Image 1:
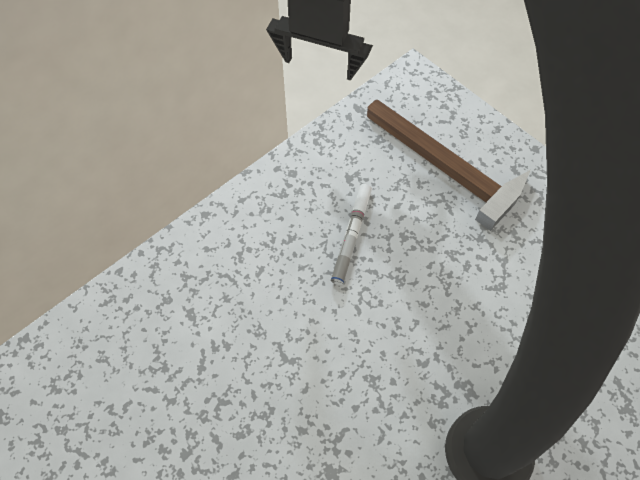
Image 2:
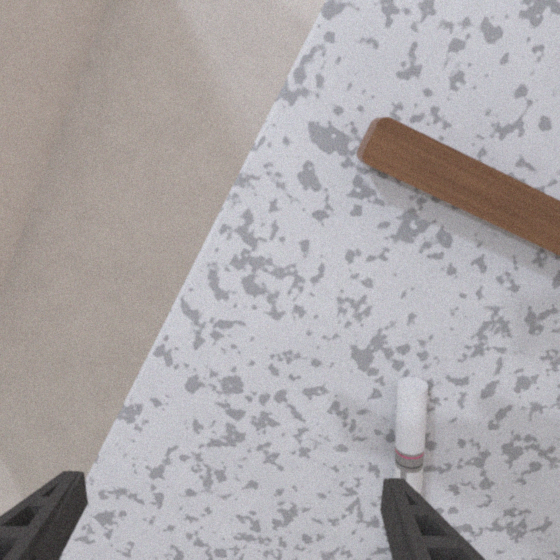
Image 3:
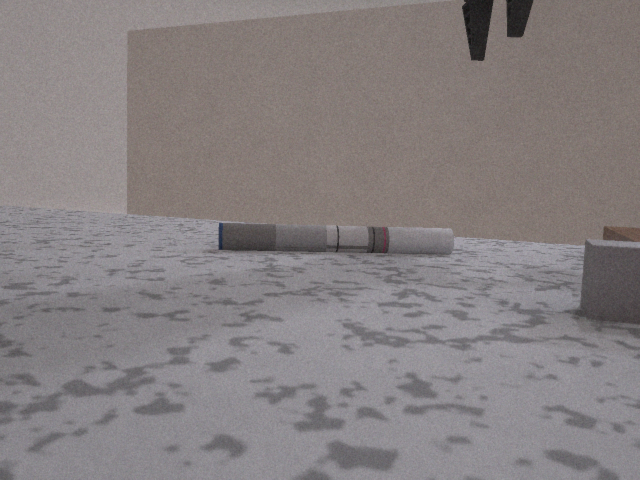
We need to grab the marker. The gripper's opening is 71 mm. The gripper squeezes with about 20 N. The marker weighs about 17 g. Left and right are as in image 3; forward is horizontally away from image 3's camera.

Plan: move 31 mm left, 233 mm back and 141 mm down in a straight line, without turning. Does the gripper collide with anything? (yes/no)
yes
